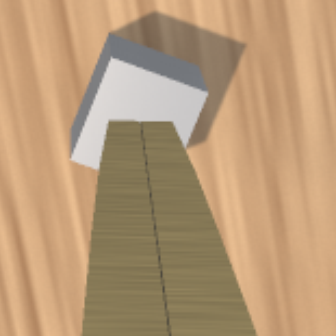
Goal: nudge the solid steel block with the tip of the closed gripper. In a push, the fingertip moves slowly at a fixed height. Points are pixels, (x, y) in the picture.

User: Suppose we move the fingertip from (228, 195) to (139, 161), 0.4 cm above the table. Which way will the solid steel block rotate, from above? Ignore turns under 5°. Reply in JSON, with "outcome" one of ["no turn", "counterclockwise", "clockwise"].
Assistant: {"outcome": "clockwise"}

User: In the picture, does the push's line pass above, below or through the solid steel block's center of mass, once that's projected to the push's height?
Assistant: Below it

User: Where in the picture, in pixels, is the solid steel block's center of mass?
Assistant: (136, 111)
